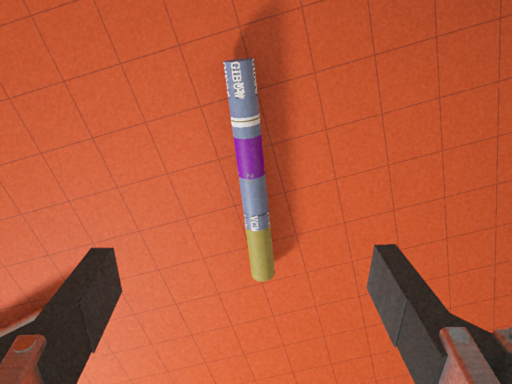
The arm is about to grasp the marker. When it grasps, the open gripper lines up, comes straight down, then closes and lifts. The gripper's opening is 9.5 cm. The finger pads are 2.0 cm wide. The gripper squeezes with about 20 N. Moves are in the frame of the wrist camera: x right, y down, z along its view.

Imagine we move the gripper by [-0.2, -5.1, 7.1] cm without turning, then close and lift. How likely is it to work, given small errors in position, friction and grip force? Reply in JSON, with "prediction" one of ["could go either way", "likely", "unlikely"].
{"prediction": "could go either way"}

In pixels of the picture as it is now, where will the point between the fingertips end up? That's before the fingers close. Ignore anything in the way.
[244, 154]

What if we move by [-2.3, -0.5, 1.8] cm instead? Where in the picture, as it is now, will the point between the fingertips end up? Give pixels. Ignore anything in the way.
[193, 247]

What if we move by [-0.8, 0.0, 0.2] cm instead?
[225, 267]
